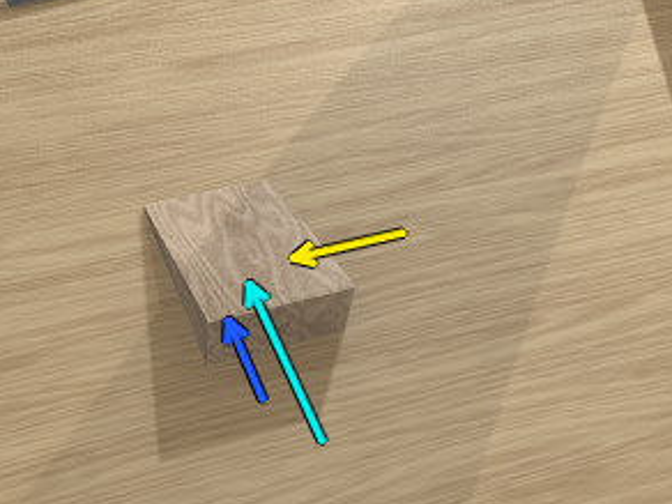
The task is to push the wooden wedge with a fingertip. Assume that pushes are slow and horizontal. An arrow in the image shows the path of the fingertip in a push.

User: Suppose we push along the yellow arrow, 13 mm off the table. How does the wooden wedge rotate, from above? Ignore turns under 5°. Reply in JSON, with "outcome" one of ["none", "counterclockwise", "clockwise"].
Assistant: {"outcome": "none"}
